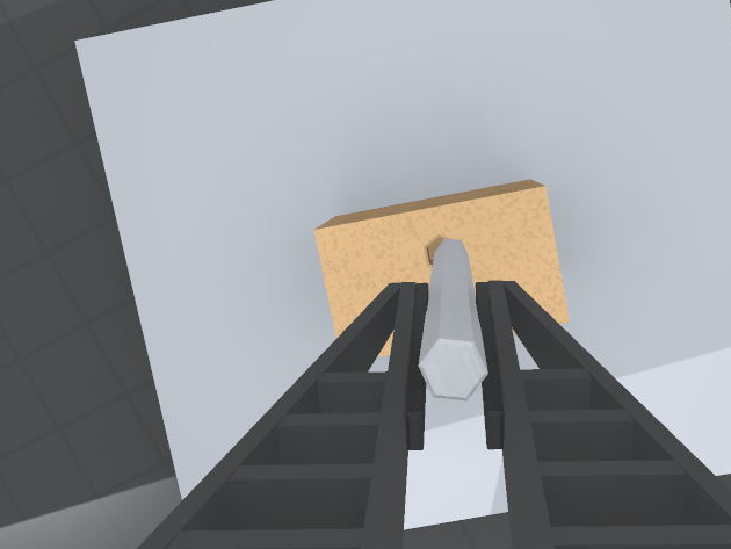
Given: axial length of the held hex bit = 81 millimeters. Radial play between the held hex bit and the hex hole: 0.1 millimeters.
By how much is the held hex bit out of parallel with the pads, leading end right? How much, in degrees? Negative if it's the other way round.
0.0
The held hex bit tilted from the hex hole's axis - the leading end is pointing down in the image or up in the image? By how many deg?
0.0°
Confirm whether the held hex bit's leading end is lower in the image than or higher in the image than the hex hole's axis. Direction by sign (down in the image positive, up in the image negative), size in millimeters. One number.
-1.2
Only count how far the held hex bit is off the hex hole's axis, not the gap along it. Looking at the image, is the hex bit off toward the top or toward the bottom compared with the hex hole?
It's off toward the top of the image.
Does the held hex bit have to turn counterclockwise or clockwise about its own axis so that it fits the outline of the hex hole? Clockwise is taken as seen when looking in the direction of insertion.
Clockwise
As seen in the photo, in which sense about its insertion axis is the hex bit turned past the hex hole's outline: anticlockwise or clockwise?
anticlockwise
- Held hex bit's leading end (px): (451, 253)
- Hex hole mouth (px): (442, 253)
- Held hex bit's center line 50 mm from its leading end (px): (452, 305)
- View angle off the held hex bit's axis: 7.6°
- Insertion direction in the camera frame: [0.02, -0.11, 0.99]
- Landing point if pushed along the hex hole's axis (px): (451, 247)
